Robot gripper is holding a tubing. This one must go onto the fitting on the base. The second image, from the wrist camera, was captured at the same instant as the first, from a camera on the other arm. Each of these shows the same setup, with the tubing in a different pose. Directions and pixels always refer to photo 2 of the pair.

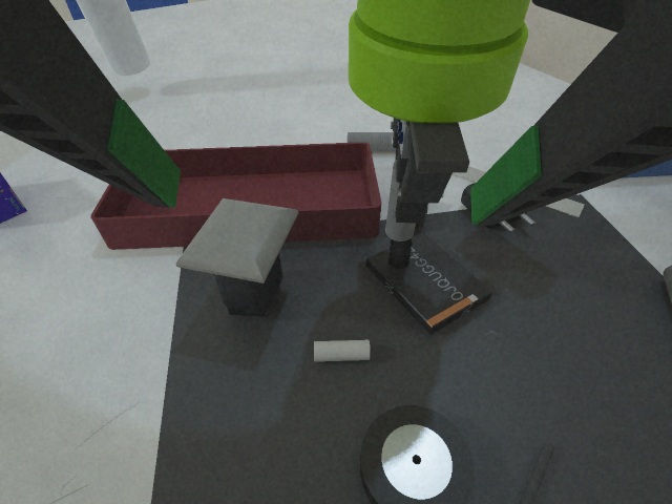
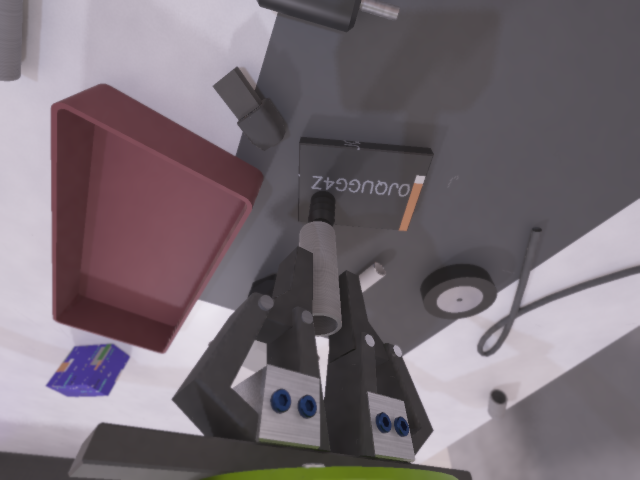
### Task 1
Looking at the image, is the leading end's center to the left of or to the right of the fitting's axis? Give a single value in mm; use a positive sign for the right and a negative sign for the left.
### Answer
-1.4
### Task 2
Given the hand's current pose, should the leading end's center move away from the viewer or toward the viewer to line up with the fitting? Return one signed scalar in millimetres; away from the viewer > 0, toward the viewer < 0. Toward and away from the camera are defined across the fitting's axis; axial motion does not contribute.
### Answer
-1.6
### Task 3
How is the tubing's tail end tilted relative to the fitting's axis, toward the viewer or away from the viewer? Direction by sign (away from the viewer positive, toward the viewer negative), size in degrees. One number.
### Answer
2
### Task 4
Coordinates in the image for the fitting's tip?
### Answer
(320, 226)

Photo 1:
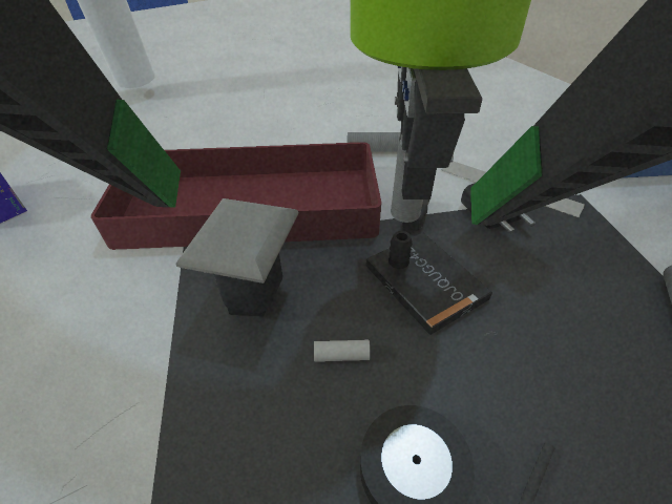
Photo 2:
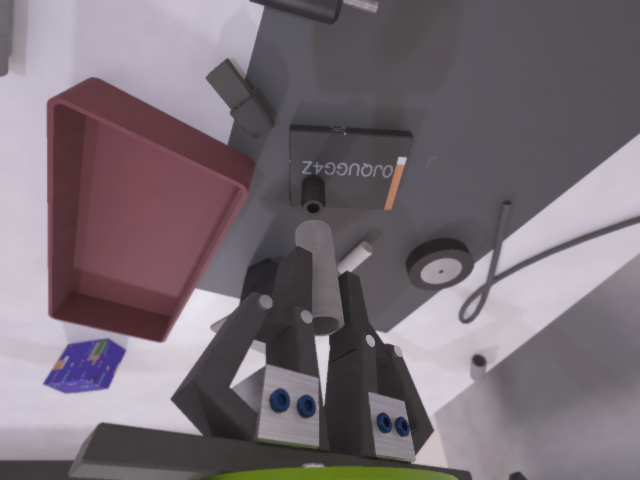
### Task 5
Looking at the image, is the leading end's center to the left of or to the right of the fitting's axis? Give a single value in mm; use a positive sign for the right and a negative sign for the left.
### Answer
0.0
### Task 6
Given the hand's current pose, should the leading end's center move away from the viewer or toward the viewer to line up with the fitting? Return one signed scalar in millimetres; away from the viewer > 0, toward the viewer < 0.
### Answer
0.1
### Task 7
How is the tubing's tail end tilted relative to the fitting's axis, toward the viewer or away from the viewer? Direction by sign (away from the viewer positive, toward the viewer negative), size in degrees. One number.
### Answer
2
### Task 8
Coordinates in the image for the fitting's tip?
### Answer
(313, 208)

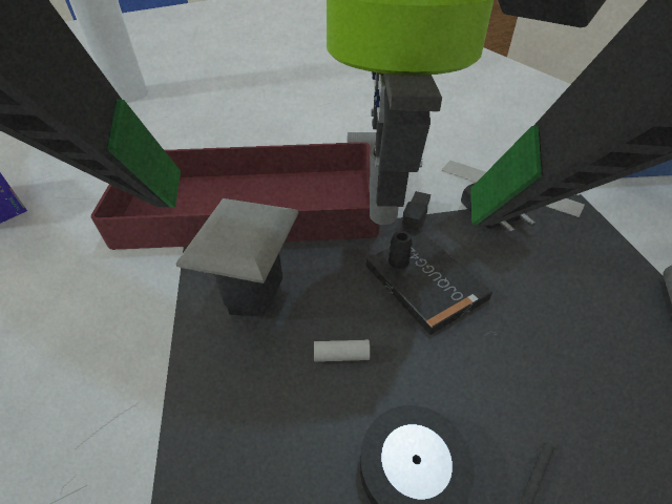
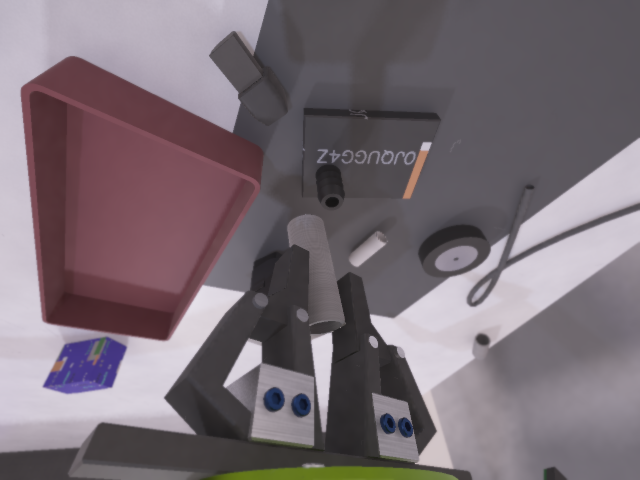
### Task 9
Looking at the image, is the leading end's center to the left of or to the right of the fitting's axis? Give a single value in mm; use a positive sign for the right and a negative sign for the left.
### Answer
-14.5
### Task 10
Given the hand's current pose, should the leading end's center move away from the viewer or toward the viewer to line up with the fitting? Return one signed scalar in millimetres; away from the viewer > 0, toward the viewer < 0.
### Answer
-3.6
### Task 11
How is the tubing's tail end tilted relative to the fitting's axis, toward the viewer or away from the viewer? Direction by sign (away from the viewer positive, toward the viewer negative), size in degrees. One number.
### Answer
8
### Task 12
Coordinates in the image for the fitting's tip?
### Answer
(332, 202)

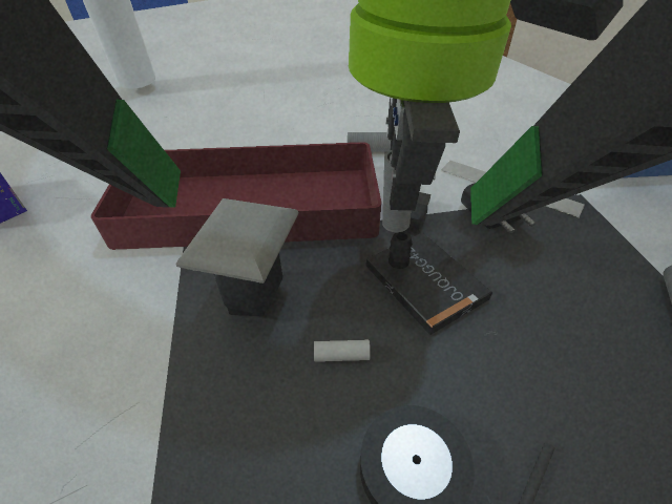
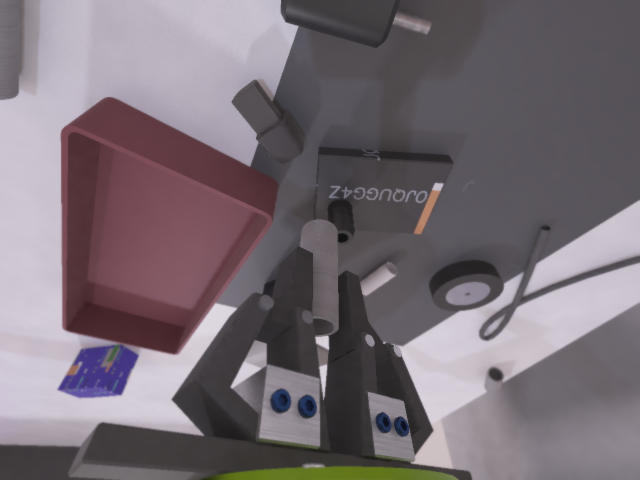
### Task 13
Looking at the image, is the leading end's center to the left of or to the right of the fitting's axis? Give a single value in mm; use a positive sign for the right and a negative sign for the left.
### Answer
-11.3
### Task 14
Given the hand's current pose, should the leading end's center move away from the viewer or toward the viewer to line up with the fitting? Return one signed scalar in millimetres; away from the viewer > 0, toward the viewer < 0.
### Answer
5.5
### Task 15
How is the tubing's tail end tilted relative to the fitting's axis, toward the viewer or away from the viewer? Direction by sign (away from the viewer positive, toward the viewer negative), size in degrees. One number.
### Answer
2
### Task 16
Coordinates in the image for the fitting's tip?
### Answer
(341, 238)
